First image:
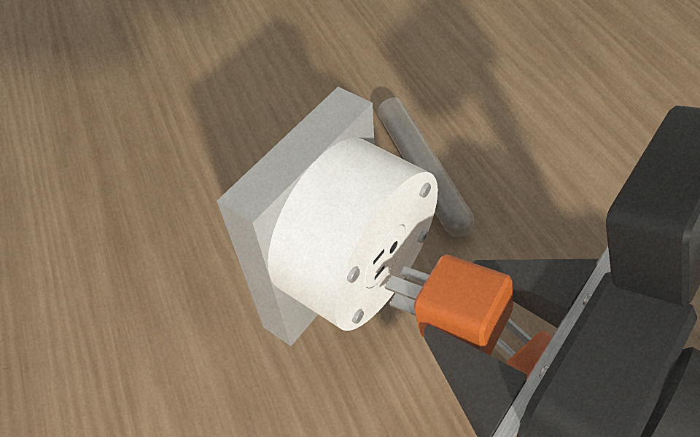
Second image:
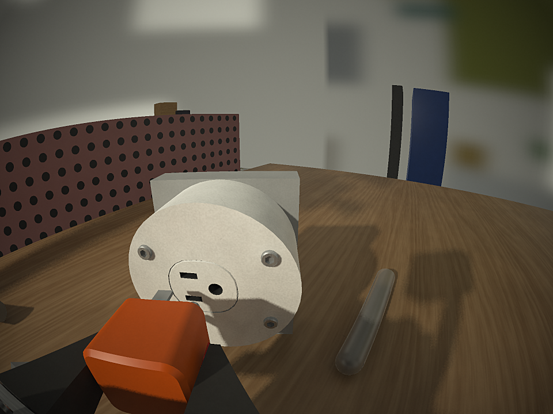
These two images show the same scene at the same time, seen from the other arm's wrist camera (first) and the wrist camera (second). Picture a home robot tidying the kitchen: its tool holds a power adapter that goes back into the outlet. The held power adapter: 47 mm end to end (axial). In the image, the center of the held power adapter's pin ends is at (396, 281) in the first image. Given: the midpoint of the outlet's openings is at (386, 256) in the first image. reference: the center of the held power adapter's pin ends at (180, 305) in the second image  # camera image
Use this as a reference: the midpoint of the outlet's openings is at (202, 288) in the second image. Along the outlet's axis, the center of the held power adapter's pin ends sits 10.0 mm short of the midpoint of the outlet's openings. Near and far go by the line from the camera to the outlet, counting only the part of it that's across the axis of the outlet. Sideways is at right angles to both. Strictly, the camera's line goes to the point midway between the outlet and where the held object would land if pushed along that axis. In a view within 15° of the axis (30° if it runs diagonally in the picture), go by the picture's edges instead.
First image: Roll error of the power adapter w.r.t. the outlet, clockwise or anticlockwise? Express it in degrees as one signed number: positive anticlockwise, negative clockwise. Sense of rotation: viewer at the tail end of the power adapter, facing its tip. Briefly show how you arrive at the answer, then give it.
Across its tip, its midline runs from (386, 296) to (405, 266)
Matched to the outlet, that would run from (386, 295) to (405, 267)
So it's rolled about 1° anticlockwise
Answer: 1
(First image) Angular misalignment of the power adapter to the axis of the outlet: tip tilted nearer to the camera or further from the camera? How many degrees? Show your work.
If it were straight, the power adapter would be seen about 73° from end-on
It's seen about 67° from end-on
Its tail end leans 73 - 67 = 6° nearer to the camera, so its tip points further from the camera
Answer: further, 6°
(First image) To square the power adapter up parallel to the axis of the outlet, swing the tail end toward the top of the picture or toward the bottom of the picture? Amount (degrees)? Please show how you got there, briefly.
Tip at (396, 281)
30 mm back along its center line: (460, 305)
If it were straight, that would be at (456, 317)
The difference has a component of 12.0 px toward the top of the picture
At about 2.46 px/mm, that's 12.0 / 2.46 = 4.9 mm
Its tail end leans asin(4.9 / 30) = 9° that way, so its tip points toward the bottom of the picture
Answer: down, 9°
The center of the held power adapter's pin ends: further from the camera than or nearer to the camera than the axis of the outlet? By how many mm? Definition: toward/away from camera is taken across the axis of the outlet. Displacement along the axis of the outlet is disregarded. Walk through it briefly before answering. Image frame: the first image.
The first image: tip at (396, 281), outlet at (386, 256)
The second image: tip at (180, 305), outlet at (202, 288)
Let g be the gap along the axis, d the offset away from the first image's camera, and s the offset downward in the first image
s ≈ 7.0 mm
In the first image it looks 8.9 mm out along the axis: 0.95 g + 0.32 d = 8.9
In the second image it looks -5.4 mm across the axis (right is positive): 0.81 d - 0.59 s = -5.4
Solving: g = 9.9 mm, d = -1.6 mm
Answer: nearer, 1.6 mm
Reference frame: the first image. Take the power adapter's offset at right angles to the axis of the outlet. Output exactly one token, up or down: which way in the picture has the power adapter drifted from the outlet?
down
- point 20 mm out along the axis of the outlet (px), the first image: (424, 279)
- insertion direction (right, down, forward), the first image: [-0.80, -0.45, 0.39]
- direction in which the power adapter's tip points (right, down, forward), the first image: [-0.84, -0.28, 0.47]
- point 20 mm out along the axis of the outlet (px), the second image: (188, 321)
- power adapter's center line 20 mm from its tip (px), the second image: (166, 335)
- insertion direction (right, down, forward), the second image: [0.01, -0.33, 0.94]
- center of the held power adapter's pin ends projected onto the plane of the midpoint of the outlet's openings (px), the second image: (188, 290)
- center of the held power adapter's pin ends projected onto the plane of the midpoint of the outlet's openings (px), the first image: (376, 269)
